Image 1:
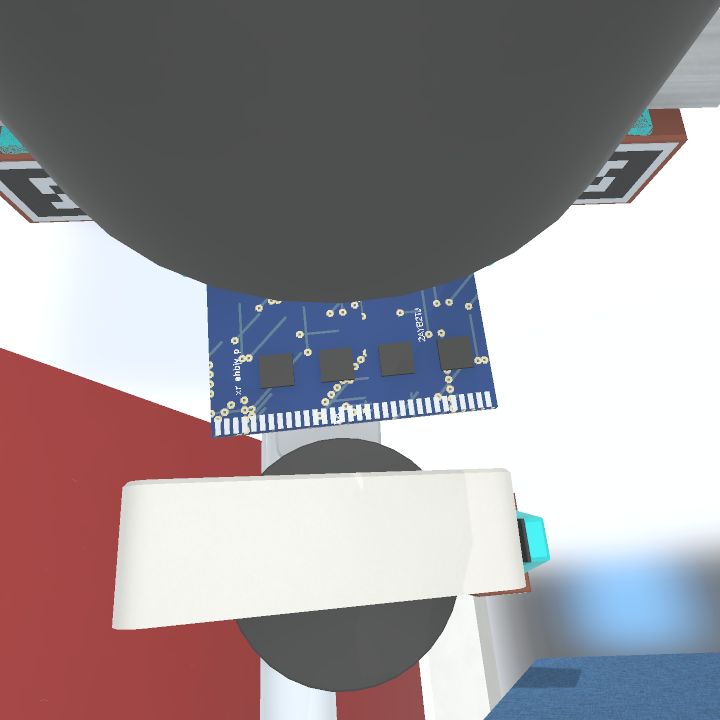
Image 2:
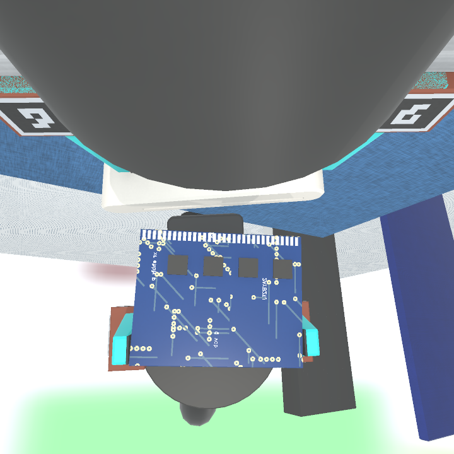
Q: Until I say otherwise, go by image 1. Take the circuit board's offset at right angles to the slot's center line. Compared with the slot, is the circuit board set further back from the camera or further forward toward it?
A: Further forward
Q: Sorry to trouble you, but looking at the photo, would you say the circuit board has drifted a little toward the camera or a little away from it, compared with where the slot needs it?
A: toward
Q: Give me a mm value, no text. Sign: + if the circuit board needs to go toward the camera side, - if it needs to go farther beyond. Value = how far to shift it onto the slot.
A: -4.5
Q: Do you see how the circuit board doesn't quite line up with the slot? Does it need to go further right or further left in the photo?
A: It needs to go further left.
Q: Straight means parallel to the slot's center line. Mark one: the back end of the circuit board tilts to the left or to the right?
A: left
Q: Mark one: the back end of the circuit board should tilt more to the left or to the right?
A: right
